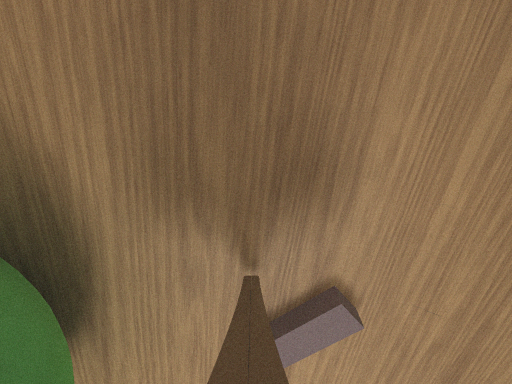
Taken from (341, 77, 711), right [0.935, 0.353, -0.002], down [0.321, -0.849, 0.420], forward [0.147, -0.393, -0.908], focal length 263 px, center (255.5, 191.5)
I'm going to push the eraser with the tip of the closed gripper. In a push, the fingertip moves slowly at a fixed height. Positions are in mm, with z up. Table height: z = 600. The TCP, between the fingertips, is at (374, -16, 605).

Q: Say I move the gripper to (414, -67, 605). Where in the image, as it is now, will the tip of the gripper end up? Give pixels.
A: (283, 355)

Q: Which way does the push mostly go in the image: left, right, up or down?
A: down

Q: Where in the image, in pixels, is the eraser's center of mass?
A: (305, 329)

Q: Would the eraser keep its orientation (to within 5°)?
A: No
